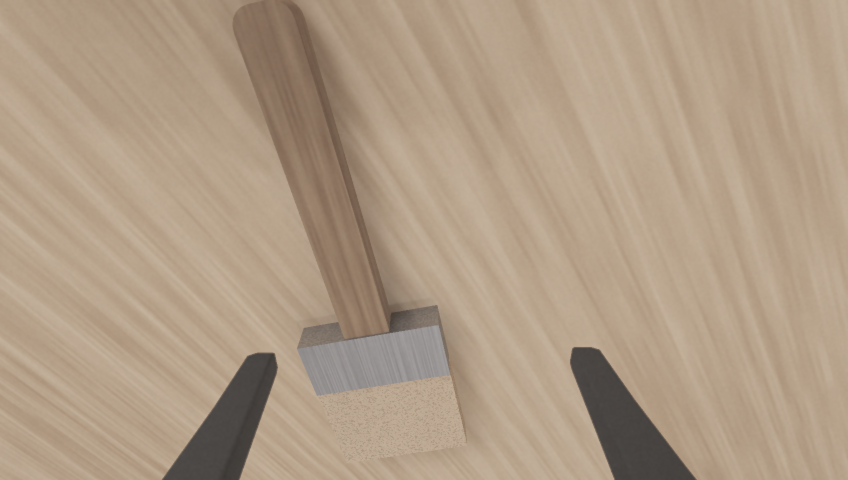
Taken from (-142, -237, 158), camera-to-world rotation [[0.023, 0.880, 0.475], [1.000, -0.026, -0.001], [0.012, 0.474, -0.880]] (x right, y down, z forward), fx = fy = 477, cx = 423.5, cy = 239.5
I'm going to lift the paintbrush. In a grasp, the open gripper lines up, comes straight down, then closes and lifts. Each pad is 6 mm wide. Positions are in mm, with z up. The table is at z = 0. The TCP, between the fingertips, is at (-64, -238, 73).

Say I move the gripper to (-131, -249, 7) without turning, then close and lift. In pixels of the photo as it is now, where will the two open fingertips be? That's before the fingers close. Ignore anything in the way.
(257, 29) and (496, 25)

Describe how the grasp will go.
A finger hits the paintbrush on the way in.

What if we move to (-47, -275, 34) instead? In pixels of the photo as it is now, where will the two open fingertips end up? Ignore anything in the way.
(204, 321) and (417, 317)

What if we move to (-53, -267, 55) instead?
(198, 350) and (445, 346)
